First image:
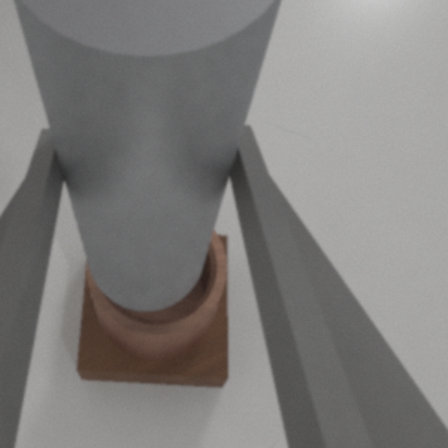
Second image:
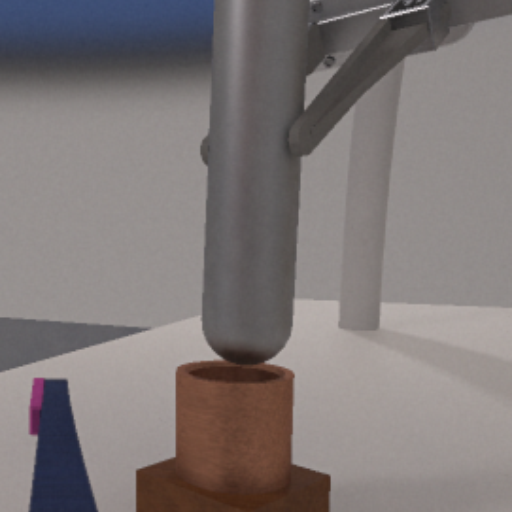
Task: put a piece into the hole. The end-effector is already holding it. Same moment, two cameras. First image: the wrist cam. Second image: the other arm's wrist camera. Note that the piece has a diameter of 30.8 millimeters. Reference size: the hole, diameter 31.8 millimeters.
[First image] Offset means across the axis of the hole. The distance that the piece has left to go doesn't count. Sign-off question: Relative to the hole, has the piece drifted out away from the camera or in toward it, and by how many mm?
In toward the camera, 1.8 mm
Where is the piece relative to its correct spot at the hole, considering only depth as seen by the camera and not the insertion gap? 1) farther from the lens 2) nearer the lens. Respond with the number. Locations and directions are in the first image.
2
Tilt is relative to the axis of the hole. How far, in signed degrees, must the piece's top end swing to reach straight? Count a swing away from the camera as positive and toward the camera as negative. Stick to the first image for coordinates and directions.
+3°
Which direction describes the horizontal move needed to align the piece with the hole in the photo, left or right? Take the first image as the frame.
Right
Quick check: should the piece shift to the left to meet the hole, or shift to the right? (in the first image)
It should shift to the right.
